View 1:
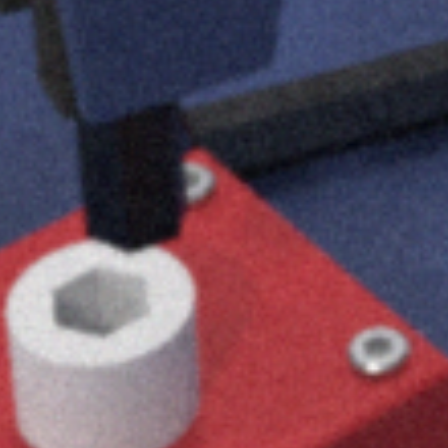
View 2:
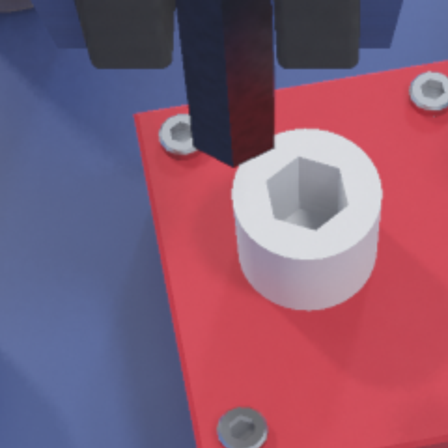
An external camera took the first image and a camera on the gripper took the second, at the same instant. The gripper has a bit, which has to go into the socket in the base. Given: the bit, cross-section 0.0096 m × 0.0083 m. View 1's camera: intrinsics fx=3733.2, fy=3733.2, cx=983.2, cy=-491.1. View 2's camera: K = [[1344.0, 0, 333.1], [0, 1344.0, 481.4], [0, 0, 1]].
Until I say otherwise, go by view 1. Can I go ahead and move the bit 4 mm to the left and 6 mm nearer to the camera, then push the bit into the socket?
Not yet. That move goes the wrong way. Twist the bit 12° anticlockwise, as seen from its tail end. Shift the bit 4 mm to the left and 6 mm further from the camera. Then guide it straight in.
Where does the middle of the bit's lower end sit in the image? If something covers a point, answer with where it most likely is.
(137, 224)
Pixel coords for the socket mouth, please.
(100, 301)
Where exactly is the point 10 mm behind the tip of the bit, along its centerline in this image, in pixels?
(130, 136)
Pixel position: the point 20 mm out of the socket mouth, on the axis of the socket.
(86, 132)
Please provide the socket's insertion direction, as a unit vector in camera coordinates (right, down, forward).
[-0.06, 0.86, 0.50]
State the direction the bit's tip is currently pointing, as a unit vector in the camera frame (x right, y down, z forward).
[-0.05, 0.87, 0.49]
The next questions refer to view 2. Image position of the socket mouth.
(307, 193)
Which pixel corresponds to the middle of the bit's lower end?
(234, 131)
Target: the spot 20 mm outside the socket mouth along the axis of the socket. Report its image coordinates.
(306, 84)
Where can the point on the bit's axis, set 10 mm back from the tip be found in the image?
(230, 70)
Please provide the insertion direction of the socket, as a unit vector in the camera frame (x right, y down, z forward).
[-0.01, 0.33, 0.94]
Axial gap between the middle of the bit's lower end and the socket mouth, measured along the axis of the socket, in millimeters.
14 mm
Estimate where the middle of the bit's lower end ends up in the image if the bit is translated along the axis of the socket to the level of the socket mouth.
(241, 204)
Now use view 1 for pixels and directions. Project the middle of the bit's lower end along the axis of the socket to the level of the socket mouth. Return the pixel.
(146, 344)
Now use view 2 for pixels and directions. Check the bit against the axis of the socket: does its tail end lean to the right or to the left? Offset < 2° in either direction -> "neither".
neither
